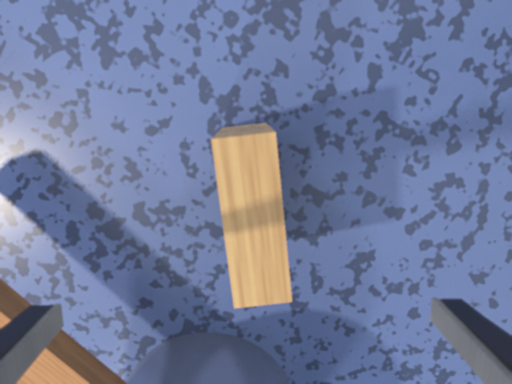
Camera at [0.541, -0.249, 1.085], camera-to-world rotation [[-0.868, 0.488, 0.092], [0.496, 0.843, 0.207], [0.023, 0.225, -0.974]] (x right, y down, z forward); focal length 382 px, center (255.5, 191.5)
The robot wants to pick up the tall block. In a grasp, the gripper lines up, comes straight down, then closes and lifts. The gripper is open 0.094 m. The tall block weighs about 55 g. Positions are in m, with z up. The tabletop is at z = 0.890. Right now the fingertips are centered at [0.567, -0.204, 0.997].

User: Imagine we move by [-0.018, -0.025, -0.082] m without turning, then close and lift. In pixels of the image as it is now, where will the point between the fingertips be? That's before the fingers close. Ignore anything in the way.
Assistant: [254, 152]

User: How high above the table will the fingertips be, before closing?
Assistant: 0.025 m

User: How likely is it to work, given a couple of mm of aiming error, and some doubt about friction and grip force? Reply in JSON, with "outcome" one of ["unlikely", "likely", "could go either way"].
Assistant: {"outcome": "likely"}

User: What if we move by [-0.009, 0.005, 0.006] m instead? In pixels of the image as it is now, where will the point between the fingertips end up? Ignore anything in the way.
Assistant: [289, 322]

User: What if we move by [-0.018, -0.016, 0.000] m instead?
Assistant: [278, 225]

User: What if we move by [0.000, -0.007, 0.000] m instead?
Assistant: [235, 290]
